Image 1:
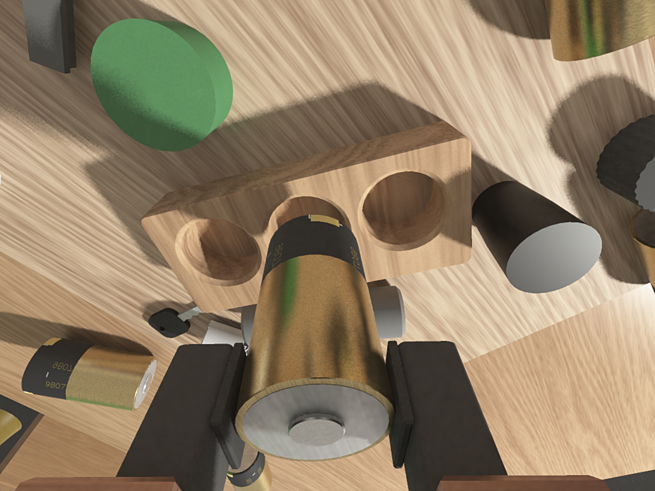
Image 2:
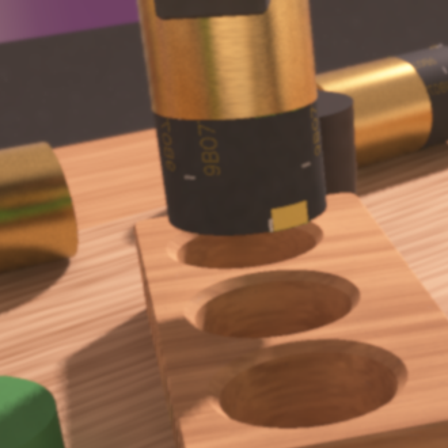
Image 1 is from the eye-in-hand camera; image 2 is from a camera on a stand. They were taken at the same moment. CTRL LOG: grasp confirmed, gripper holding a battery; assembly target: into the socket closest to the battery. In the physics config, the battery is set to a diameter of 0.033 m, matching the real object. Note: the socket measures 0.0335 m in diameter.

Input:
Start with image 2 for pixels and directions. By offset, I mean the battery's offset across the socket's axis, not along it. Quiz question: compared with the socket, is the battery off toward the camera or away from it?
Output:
Away from it
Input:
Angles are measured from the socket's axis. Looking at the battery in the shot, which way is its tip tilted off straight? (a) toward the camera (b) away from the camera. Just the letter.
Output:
a
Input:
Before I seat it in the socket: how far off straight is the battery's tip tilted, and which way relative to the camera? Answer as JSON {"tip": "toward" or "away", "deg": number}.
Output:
{"tip": "toward", "deg": 3}
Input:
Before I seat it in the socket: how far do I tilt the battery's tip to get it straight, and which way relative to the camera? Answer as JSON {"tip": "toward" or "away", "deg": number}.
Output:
{"tip": "away", "deg": 3}
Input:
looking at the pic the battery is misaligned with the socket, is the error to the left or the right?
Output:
to the left
